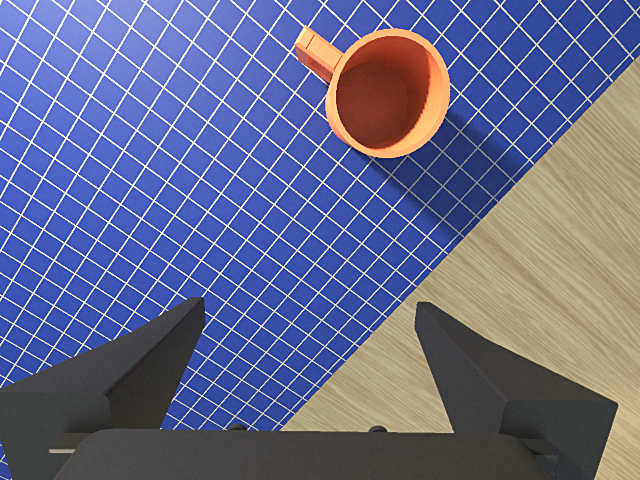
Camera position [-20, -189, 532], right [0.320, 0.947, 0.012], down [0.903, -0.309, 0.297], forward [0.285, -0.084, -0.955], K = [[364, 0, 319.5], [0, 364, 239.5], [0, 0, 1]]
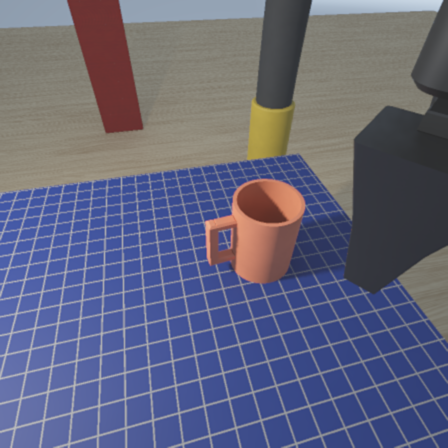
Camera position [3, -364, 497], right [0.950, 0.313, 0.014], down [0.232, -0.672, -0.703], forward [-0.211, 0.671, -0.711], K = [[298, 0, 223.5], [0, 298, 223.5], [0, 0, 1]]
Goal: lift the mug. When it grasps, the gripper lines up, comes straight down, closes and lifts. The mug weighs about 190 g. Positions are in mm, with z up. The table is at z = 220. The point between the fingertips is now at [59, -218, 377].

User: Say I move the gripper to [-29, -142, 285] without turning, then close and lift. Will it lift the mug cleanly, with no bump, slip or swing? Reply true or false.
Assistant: true
